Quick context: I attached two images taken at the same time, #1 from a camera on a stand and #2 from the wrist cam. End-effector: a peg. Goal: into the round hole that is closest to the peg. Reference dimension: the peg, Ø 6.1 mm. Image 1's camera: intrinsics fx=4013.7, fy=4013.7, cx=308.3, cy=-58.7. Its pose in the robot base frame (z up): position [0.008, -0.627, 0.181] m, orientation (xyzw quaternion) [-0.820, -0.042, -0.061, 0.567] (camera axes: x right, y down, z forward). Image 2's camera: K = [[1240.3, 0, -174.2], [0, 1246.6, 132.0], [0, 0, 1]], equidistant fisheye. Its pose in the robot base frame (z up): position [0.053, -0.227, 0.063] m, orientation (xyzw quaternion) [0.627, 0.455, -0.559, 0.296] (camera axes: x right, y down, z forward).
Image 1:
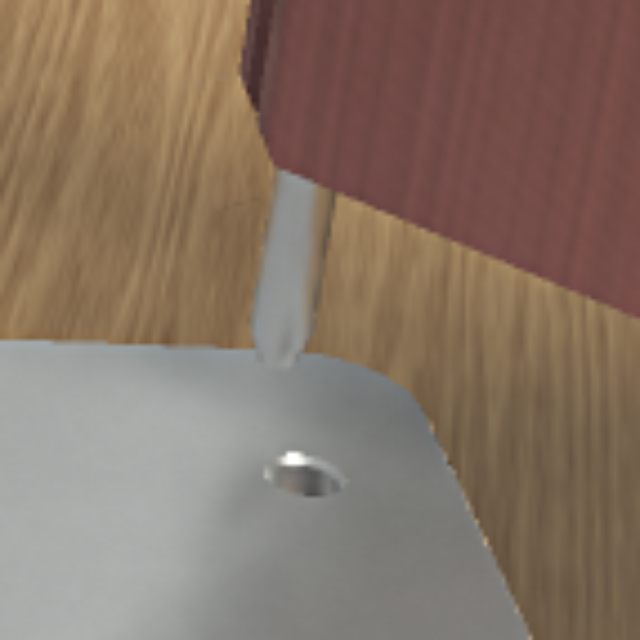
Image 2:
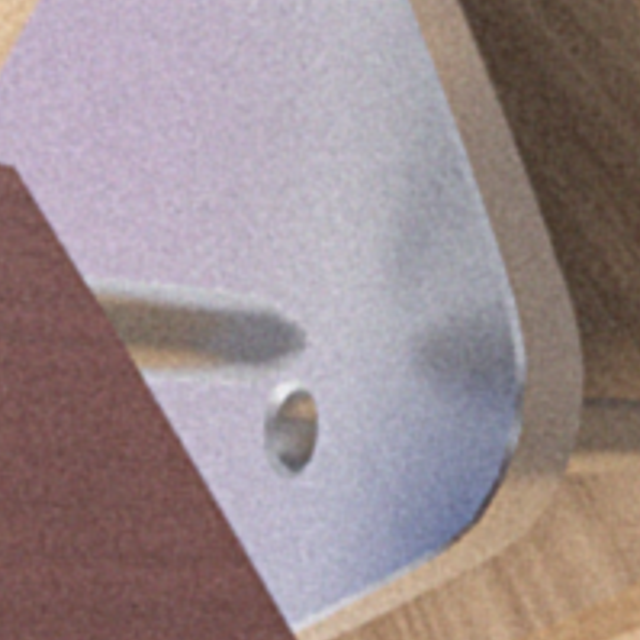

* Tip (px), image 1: (275, 361)
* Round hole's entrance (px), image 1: (304, 475)
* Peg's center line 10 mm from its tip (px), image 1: (291, 264)
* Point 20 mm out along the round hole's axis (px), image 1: (337, 277)
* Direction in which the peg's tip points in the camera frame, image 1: [-0.15, 0.93, 0.35]
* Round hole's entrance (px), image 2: (289, 429)
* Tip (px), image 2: (293, 342)
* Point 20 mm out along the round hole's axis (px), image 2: (50, 416)
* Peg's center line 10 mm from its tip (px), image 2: (166, 332)
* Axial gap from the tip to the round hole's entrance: 0.0061 m
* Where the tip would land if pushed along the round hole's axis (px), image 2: (363, 348)
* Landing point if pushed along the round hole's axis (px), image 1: (266, 419)
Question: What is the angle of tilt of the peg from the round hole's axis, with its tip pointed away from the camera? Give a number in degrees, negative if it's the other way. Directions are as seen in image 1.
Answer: 0
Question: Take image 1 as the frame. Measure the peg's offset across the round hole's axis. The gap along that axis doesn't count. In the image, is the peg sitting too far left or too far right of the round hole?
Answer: Left
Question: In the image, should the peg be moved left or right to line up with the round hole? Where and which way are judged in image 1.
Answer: Right
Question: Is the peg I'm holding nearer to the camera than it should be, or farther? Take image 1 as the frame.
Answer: It's farther than it should be.
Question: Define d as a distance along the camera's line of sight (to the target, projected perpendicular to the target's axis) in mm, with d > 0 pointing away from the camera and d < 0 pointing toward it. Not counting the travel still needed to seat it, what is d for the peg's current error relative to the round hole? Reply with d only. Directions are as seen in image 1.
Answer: 9.6
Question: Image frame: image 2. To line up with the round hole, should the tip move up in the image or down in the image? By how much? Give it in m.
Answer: 0.0062 m down
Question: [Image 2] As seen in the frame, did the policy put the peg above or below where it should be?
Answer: Above
